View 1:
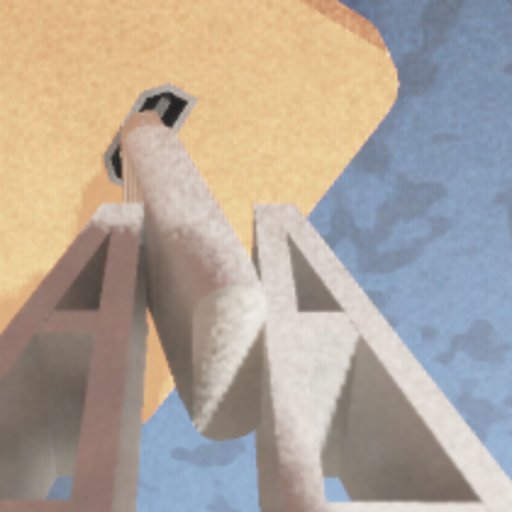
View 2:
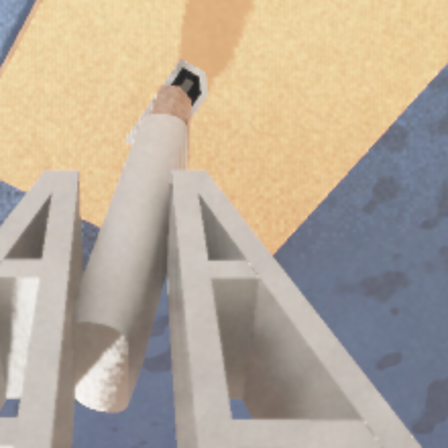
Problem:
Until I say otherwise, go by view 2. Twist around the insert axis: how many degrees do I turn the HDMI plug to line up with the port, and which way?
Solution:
30.5°, clockwise

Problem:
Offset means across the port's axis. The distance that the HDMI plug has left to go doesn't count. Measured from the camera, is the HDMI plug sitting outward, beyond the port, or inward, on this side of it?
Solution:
Inward

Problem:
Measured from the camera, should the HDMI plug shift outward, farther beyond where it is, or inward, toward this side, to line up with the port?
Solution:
Outward

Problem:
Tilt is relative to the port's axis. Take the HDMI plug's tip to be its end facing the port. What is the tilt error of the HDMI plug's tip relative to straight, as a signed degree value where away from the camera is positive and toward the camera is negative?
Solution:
-5.1°

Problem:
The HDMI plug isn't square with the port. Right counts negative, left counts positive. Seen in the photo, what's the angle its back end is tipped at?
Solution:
13.3°

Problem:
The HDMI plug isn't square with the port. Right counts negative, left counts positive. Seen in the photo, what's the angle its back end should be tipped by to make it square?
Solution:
-13.3°

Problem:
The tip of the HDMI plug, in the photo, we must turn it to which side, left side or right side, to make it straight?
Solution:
left
